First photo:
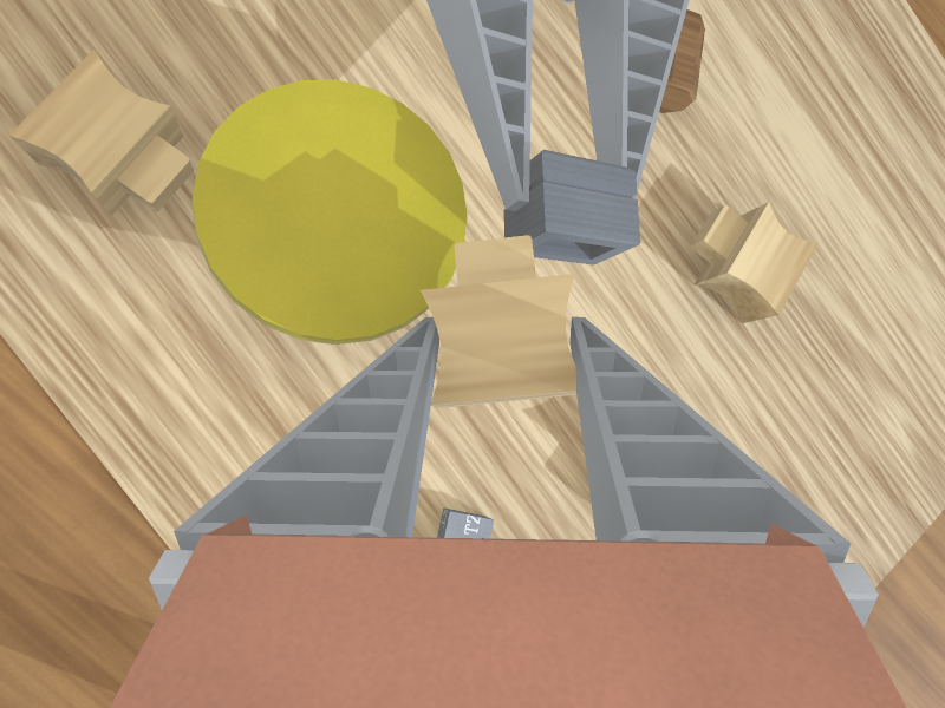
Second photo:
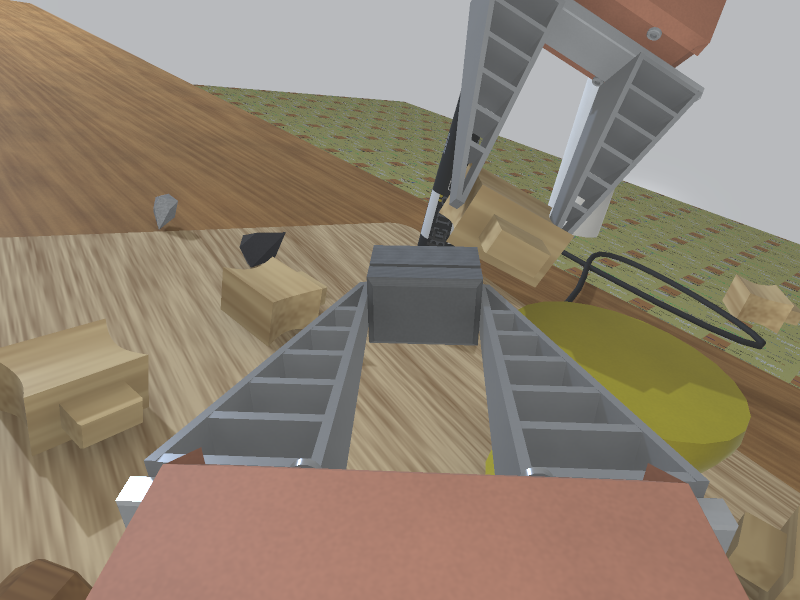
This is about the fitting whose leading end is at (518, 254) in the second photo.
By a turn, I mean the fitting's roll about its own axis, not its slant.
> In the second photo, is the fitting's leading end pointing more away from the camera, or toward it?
toward
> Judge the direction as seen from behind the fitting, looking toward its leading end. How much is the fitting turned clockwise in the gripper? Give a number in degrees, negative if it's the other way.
0
